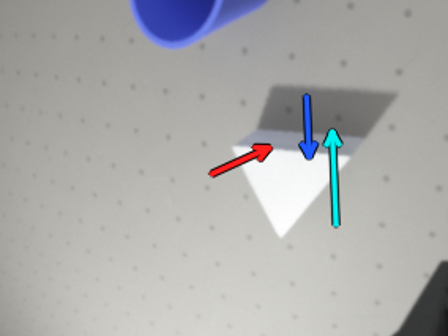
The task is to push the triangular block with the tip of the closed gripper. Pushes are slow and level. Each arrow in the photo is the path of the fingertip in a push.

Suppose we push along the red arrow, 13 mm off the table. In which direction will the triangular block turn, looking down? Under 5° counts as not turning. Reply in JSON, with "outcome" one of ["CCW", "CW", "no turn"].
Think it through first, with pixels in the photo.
The push goes from [212, 173] to [268, 147].
In the photo, it goes mostly right.
The center of mass is at [295, 171].
The push's line passes above the center of mass.
Pushing right, above the center of mass, turns it clockwise.
Answer: {"outcome": "CW"}
